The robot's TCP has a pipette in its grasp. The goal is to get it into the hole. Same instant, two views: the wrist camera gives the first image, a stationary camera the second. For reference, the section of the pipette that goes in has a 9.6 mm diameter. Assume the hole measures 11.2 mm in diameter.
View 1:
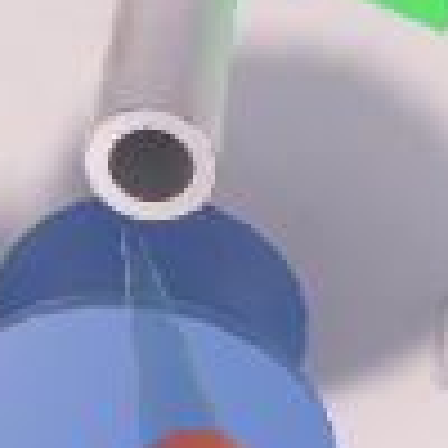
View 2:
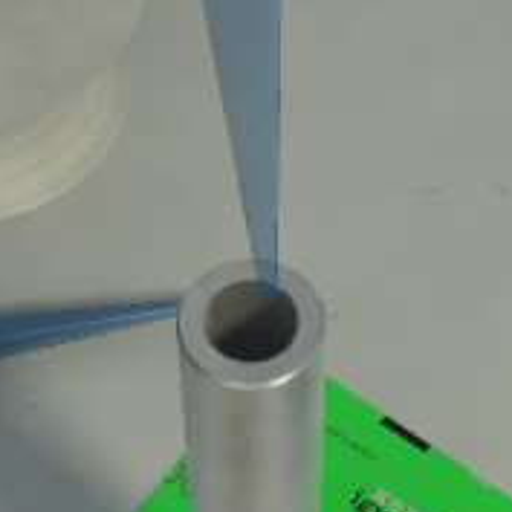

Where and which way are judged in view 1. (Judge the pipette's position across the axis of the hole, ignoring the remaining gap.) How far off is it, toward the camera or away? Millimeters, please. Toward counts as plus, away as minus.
-2.9 mm
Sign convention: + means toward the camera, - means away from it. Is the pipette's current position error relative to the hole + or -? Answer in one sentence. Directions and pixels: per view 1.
The error is -.
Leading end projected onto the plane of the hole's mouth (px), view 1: (137, 182)
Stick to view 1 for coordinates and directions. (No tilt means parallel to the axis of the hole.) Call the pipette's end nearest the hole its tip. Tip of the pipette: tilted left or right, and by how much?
Left by 11°
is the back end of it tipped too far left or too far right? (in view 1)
right
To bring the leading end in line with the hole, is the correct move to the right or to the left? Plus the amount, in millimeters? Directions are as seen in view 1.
Right, 1.3 mm
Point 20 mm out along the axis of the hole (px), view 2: (248, 226)
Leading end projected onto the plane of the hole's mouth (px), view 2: (269, 338)
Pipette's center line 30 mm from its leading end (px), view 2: (249, 83)
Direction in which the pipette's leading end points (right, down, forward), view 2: [0.05, 0.79, 0.61]
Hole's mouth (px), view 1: (151, 166)
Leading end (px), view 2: (268, 290)
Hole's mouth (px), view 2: (251, 321)
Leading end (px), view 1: (129, 230)
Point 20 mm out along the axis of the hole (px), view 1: (136, 257)
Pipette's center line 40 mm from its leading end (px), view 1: (173, 406)
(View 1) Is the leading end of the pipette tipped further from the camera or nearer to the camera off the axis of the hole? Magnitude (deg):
Further, 9 degrees
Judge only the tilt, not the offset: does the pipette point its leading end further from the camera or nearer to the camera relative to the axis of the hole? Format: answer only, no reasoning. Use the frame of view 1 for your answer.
Further
